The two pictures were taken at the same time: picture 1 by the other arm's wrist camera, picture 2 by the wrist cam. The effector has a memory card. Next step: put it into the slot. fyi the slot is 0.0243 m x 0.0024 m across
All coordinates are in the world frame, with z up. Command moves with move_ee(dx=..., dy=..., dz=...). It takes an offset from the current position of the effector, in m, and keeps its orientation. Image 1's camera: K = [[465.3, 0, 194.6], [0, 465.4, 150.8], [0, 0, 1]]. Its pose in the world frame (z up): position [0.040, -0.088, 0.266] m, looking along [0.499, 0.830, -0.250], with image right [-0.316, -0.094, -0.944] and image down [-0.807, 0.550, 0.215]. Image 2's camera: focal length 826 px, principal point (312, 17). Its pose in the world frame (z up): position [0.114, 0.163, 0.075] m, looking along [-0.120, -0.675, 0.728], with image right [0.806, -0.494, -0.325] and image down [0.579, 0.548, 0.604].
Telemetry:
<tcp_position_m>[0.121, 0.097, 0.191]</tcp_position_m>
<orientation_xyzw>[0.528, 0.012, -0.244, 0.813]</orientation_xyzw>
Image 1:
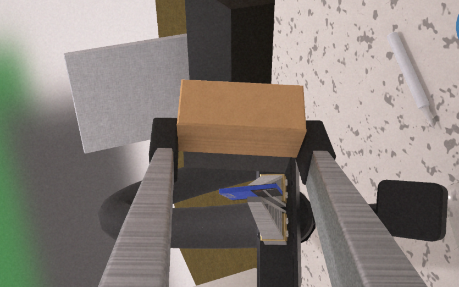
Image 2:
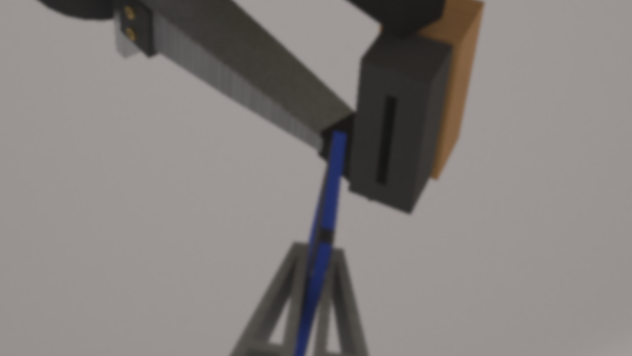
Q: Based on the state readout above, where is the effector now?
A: [0.121, 0.097, 0.191]
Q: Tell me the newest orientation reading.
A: [0.528, 0.012, -0.244, 0.813]
